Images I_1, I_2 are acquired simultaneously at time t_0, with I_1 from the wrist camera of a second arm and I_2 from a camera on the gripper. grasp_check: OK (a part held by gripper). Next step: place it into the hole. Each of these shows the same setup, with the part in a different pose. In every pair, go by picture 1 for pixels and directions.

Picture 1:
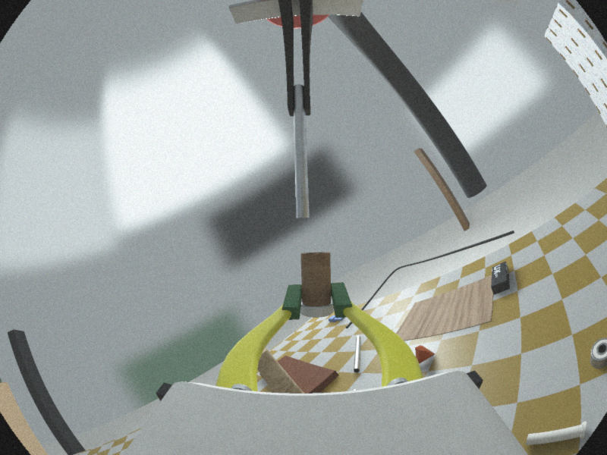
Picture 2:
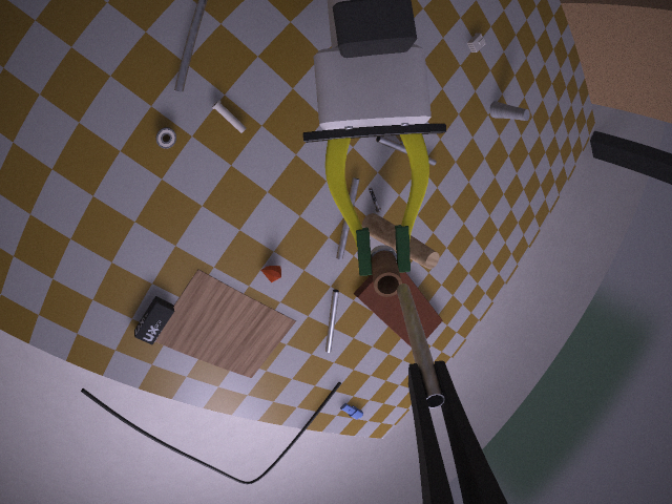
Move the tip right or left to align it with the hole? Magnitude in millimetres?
right, 6.8 mm
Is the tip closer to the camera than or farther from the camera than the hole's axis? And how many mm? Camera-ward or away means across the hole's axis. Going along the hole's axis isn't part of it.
closer, 8.9 mm
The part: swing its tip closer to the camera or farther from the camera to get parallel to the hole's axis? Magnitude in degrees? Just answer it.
closer, 4 degrees
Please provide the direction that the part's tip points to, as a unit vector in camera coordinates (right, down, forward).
[0.03, 1.00, 0.00]

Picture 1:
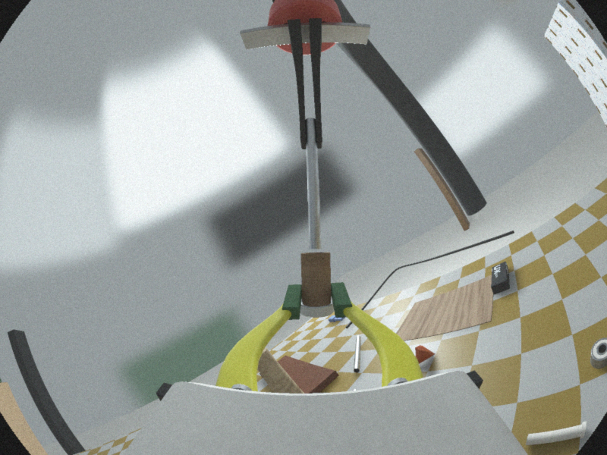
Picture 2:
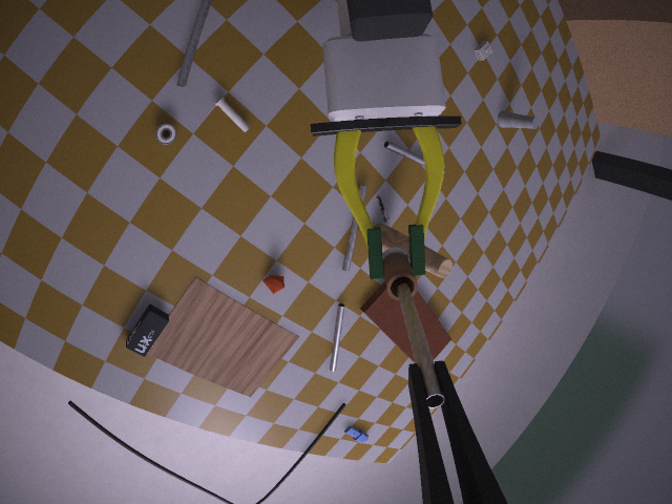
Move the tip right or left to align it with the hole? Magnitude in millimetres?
0.0 mm
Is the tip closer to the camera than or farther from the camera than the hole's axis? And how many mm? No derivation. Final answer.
0.0 mm
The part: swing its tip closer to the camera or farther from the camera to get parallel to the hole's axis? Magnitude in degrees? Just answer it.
0 degrees
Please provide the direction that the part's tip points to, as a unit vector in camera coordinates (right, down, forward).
[0.03, 1.00, -0.07]

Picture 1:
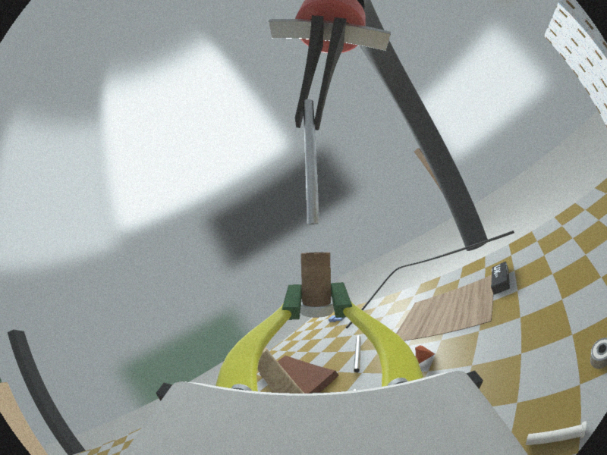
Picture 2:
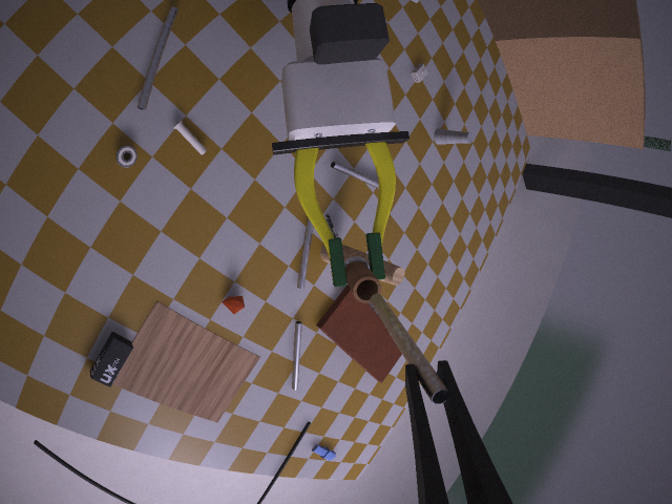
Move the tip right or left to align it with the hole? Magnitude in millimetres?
right, 0.9 mm
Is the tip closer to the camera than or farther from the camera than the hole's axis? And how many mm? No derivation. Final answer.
closer, 1.5 mm
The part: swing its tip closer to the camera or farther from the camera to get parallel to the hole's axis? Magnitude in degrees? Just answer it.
0 degrees
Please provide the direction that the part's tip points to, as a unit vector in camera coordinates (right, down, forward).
[0.03, 1.00, -0.07]

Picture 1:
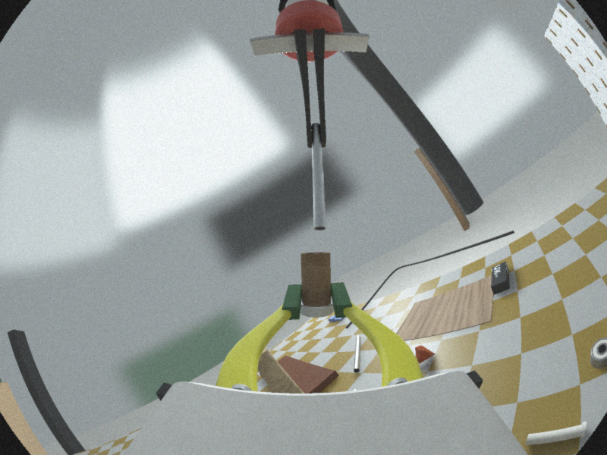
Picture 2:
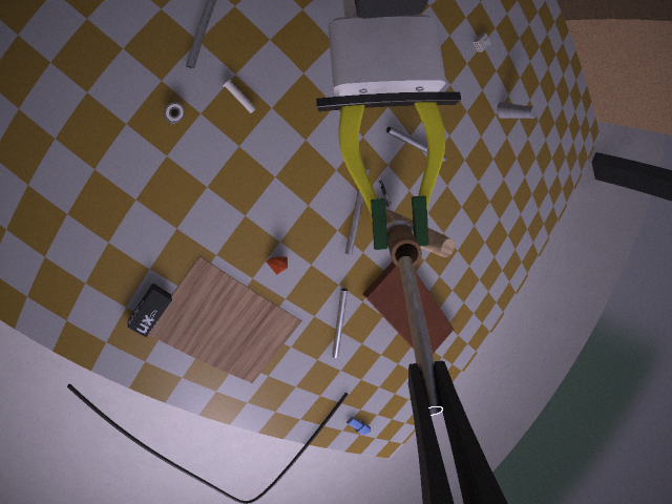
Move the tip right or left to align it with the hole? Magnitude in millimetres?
left, 3.1 mm
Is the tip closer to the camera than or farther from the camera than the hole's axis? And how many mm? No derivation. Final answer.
closer, 1.9 mm
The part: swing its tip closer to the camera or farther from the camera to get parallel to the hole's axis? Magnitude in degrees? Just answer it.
farther, 17 degrees
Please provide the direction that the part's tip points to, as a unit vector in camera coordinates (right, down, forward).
[0.00, 0.94, -0.35]
